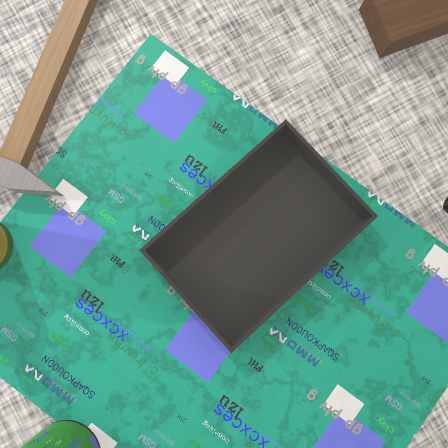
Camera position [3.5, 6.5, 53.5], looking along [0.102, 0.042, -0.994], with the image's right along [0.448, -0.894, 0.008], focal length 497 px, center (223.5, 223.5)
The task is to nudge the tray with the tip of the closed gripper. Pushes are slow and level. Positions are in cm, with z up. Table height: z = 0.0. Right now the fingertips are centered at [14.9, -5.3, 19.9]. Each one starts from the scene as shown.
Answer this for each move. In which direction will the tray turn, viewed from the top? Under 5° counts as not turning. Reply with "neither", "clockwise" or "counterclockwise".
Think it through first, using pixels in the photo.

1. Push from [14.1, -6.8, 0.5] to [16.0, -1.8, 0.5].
Center of mass: [257, 235]
Path: [375, 245] to [341, 209]
Looking along the push, its line passes 8.7 cm right of the center of mass.
Pushing on the right turns it counterclockwise.
Answer: counterclockwise

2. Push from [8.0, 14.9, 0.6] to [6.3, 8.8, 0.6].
Center of mass: [257, 235]
Path: [169, 205] to [212, 245]
Looking along the push, its line passes 4.0 cm right of the center of mass.
Pushing on the right turns it counterclockwise.
Answer: counterclockwise
